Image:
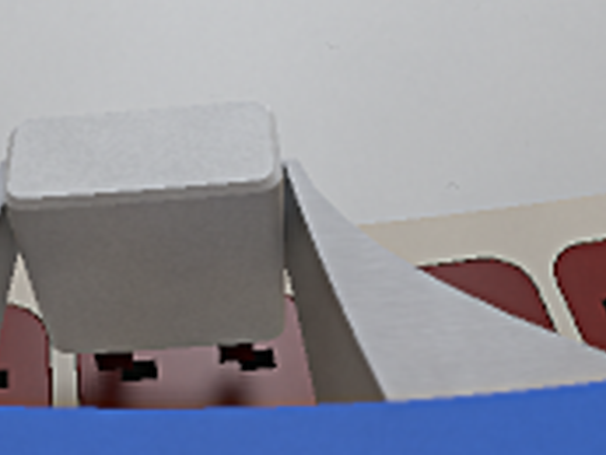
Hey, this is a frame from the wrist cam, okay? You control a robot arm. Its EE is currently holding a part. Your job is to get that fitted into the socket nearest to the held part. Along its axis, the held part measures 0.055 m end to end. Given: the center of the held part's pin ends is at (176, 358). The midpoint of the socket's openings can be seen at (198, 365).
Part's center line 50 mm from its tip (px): (143, 171)
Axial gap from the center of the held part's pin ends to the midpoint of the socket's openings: 3.6 mm
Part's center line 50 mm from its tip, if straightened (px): (182, 166)
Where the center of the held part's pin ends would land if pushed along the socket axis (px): (175, 369)
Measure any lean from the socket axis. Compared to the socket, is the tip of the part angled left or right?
Right.
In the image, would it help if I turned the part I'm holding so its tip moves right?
No
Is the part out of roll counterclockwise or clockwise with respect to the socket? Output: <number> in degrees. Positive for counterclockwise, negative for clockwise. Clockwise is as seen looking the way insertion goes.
-5
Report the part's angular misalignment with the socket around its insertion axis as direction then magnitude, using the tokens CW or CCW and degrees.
CW 5
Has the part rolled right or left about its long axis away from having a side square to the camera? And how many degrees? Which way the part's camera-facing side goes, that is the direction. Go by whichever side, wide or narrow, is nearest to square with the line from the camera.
Left, 7°
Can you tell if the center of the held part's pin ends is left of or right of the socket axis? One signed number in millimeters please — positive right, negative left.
-4.1
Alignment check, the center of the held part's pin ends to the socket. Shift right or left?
Right
